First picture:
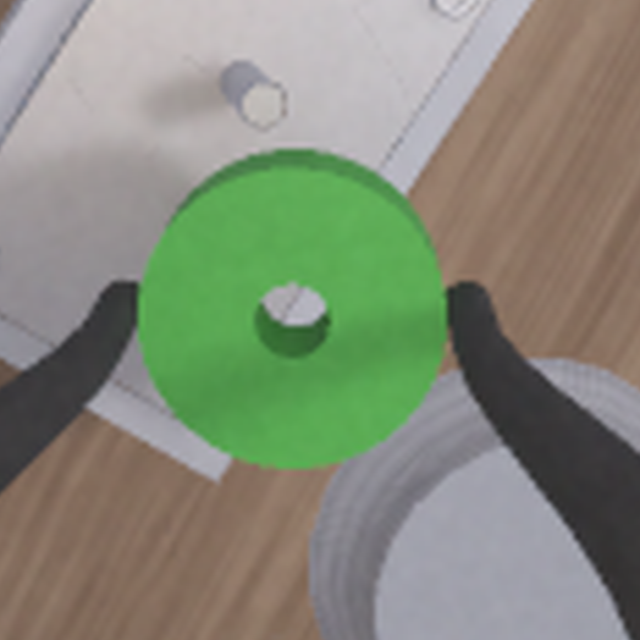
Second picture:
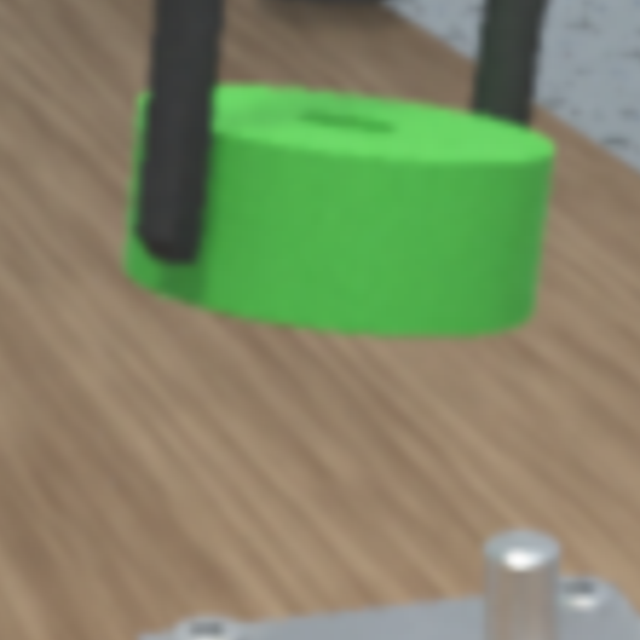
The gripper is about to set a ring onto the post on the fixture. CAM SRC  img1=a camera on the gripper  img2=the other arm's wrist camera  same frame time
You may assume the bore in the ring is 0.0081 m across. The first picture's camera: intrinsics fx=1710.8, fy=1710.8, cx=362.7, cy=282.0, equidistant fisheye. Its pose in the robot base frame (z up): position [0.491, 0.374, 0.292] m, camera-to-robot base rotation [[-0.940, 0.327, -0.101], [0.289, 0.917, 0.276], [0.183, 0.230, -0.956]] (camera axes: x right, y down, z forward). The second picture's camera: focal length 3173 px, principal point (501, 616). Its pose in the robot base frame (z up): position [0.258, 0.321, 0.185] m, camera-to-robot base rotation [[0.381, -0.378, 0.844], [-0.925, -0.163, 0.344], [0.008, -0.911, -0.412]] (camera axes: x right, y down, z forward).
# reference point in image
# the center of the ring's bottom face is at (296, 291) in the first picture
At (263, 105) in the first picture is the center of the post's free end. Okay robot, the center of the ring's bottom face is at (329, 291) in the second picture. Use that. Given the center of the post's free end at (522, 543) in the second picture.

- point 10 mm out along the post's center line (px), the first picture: (274, 116)
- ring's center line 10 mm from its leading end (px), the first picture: (293, 313)
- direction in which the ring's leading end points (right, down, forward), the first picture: [-0.01, -0.23, 0.97]
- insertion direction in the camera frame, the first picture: [-0.18, -0.23, 0.96]
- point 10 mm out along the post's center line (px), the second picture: (523, 425)
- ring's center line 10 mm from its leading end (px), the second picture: (342, 168)
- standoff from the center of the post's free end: 17 mm
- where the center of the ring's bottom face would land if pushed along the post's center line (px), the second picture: (332, 489)
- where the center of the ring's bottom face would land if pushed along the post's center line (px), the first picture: (275, 259)
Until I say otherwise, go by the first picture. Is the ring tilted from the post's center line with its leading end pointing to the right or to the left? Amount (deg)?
right, 10°
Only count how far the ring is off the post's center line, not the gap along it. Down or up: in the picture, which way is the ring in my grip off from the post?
down
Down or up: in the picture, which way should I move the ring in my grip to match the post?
up
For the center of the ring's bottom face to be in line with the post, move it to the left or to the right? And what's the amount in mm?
left, 1 mm
